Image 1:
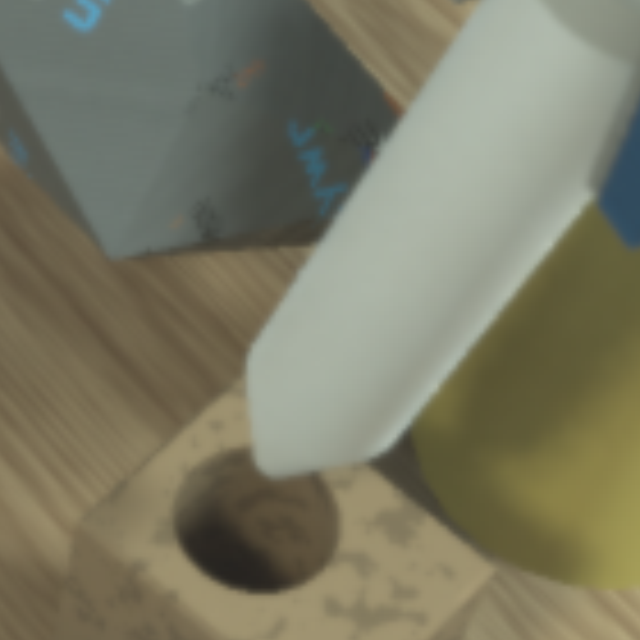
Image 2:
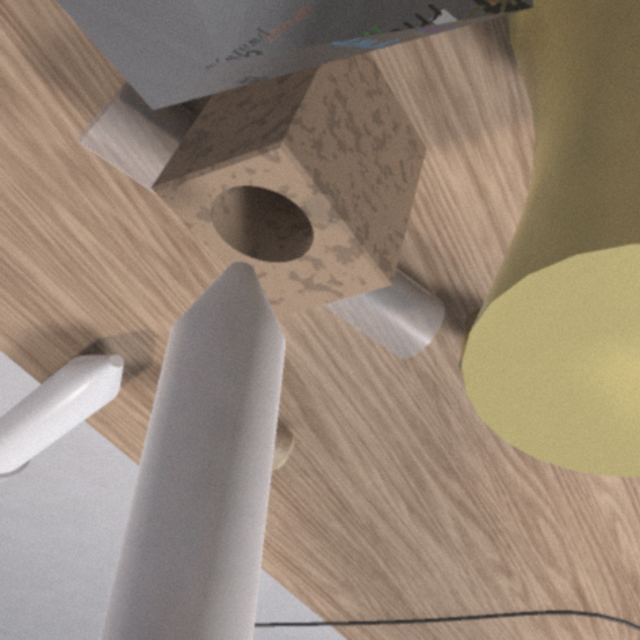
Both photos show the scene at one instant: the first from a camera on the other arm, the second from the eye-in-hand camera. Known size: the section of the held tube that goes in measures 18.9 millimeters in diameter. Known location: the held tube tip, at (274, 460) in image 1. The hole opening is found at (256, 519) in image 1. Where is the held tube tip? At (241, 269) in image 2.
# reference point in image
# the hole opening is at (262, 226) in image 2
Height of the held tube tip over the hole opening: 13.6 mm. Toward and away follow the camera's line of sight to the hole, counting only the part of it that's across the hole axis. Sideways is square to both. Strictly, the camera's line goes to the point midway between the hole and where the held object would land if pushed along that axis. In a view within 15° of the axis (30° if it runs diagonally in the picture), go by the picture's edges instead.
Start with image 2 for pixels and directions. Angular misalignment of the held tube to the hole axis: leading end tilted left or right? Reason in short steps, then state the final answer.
Leading end at (241, 269)
50 mm back along its center line: (199, 514)
If it were straight, that would be at (132, 501)
The difference has a component of 67.4 px right
At about 7.29 px/mm, that's 67.4 / 7.29 = 9.2 mm
Its tail end leans asin(9.2 / 50) = 11° that way, so its leading end points left
Answer: Left
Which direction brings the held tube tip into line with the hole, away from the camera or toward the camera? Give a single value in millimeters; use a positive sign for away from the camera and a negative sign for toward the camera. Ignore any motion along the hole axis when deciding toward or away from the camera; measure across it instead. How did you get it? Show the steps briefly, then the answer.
Image 2: leading end at (241, 269), hole at (262, 226)
Image 1: leading end at (274, 460), hole at (256, 519)
Let g be the gap along the axis, d the offset away from image 2's camera, and s the offset to the right in image 2
s ≈ -0.1 mm
In image 2 it looks 9.4 mm out along the axis: 0.7 g + 0.71 d = 9.4
In image 1 it looks 7.1 mm out along the axis: 0.51 g - 0.85 d + 0.15 s = 7.1
Solving: g = 13.6 mm, d = -0.2 mm
Answer: 0.2
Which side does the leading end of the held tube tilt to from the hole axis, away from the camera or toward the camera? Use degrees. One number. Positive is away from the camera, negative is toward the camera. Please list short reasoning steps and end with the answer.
If it were straight, the held tube would be seen about 48° from end-on
It's seen about 49° from end-on
Its tail end leans 49 - 48 = 1° away from the camera, so its leading end points toward the camera
Answer: -1
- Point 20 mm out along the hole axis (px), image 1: (284, 433)
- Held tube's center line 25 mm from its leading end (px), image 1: (354, 350)
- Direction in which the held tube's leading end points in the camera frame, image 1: [-0.19, 0.38, 0.90]
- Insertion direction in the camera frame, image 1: [-0.01, 0.42, 0.91]
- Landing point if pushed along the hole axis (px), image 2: (262, 225)
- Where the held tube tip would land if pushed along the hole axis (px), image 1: (255, 517)
